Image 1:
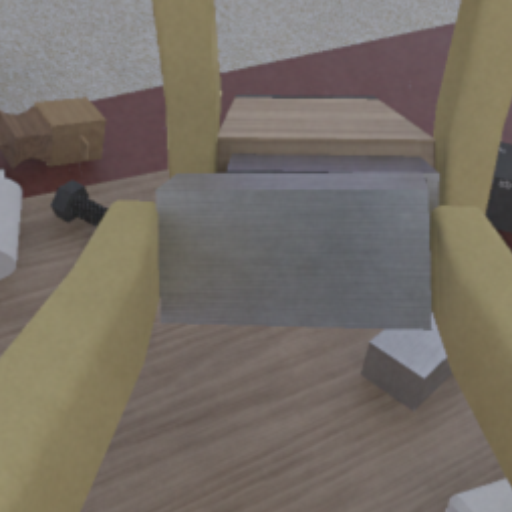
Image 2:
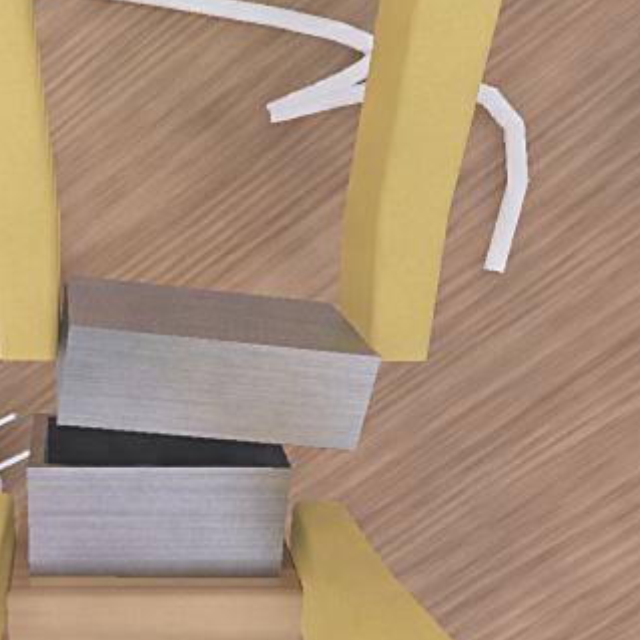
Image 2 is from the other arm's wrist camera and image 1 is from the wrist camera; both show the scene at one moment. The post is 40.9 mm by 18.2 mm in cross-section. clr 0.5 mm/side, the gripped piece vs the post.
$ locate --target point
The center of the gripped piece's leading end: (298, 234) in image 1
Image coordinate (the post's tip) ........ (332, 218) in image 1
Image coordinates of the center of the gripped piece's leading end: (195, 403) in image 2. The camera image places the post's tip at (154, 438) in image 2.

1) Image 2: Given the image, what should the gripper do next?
Tilt the gripped piece's back end 7° to the left, pivoting on its leading end. Roll it 2° clockwise, as seen from its back end. Move the gripped piece 6.3 mm to the left and 2.7 mm toward the viewer. Then guide it straight on.

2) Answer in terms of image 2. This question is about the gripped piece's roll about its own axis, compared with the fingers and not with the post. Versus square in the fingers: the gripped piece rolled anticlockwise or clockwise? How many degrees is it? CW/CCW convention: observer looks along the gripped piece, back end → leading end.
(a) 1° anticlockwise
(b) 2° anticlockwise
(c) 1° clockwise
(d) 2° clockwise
b
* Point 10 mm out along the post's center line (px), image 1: (336, 231)
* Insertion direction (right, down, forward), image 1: [0.04, -0.04, 1.00]
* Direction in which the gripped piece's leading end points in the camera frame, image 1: [0.16, -0.04, 0.99]
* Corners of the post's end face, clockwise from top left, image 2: (33, 412), (267, 413), (291, 467), (27, 467)
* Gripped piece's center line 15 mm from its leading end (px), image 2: (211, 319)
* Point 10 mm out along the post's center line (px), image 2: (157, 383)
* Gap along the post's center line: 5.4 mm
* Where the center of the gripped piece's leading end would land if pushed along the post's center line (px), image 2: (193, 433)
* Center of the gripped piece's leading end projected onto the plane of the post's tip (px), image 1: (297, 227)

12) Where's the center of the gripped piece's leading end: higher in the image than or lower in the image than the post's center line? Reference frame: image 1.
Lower

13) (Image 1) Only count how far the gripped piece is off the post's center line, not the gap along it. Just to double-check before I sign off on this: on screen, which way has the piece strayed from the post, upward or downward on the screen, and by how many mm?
Downward, 1.9 mm
